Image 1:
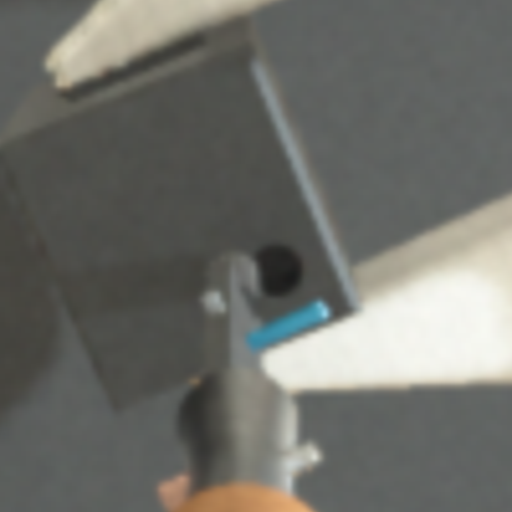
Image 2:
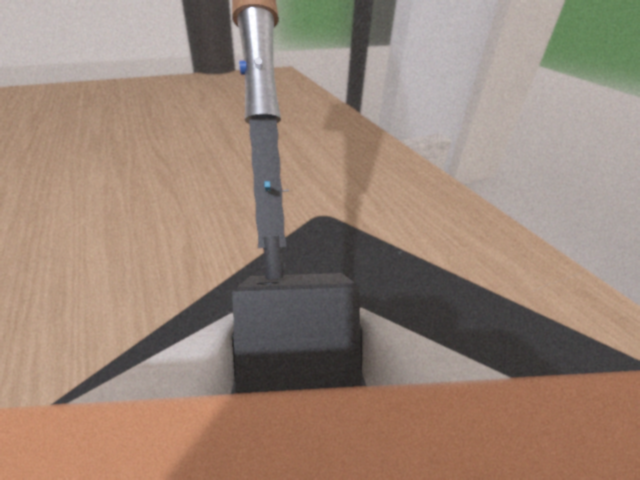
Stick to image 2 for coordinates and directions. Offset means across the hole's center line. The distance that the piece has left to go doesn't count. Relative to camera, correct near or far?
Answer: Near

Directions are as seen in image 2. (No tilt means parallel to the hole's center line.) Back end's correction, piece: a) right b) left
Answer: a

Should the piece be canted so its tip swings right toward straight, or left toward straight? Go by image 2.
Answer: Left

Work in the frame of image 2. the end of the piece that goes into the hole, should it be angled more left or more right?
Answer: left

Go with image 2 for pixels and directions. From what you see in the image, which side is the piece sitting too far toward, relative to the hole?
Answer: The right
